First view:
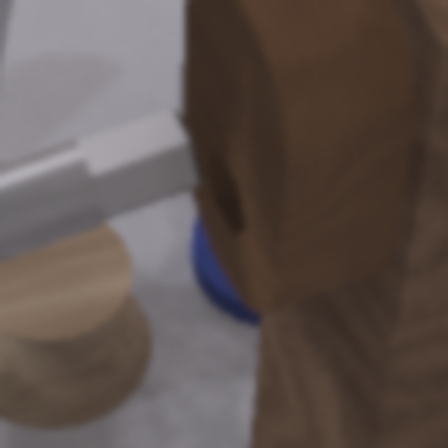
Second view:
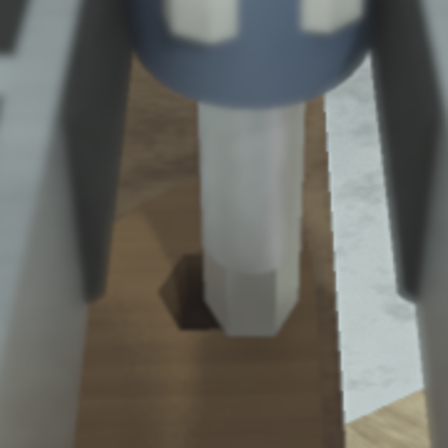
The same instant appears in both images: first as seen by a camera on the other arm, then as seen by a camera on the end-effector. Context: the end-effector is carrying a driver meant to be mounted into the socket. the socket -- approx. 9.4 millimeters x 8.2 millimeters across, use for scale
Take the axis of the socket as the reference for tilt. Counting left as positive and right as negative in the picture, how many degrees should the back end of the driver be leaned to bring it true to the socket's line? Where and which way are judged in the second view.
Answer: 3°
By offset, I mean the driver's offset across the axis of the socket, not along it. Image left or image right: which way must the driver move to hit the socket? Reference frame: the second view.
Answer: Image left
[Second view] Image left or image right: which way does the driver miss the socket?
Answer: Image right
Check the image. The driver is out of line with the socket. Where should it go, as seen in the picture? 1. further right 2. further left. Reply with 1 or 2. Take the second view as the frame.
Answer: 2
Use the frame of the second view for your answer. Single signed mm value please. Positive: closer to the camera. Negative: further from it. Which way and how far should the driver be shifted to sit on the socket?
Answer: -3
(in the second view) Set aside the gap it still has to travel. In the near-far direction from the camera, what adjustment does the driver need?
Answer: Move it farther from the camera.
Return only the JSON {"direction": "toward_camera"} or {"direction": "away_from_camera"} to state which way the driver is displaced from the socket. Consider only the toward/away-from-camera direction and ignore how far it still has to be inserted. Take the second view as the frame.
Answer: {"direction": "toward_camera"}
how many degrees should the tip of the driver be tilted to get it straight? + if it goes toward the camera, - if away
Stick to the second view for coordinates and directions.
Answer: -4°
